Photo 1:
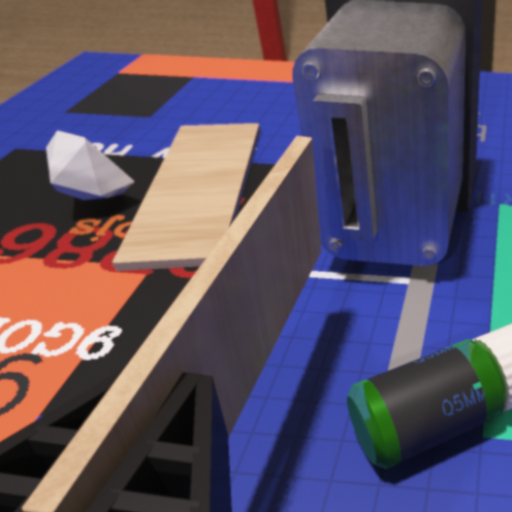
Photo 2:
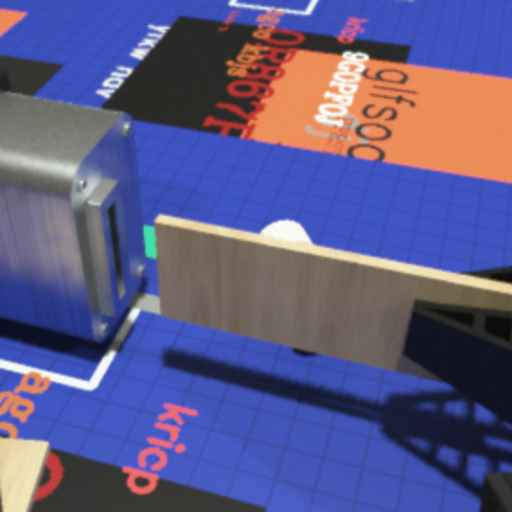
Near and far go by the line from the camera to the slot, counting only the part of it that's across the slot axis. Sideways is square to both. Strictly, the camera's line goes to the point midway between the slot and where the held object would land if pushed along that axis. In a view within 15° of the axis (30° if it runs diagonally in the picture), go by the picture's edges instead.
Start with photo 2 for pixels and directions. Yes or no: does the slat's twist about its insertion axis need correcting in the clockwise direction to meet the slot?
No
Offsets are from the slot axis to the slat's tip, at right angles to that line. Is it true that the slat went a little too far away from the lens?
No
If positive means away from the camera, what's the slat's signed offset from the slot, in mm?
-5.1 mm
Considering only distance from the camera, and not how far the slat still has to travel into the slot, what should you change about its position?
Move it farther from the camera
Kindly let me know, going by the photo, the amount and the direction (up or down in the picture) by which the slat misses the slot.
Down, 1.6 mm
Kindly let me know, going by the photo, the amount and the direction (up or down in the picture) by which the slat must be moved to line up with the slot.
Up, 1.6 mm
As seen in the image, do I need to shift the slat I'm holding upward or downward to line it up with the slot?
upward
